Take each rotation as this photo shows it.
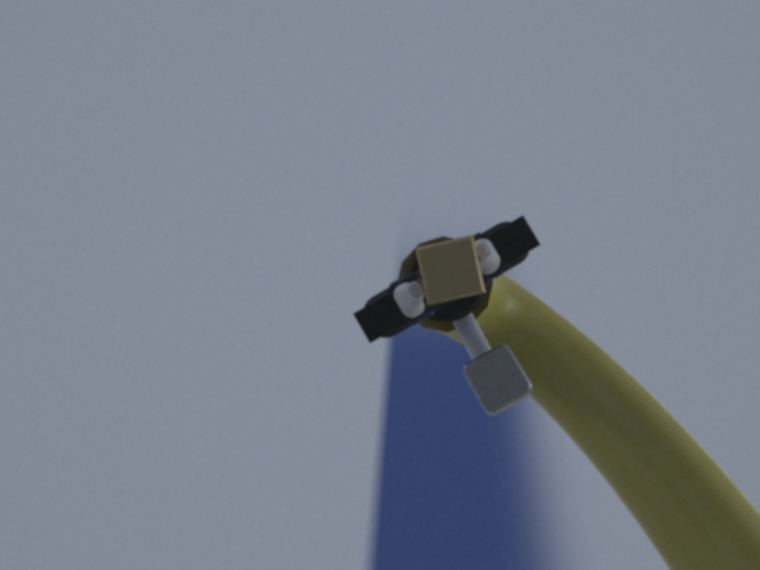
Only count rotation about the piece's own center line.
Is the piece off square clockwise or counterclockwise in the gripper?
clockwise
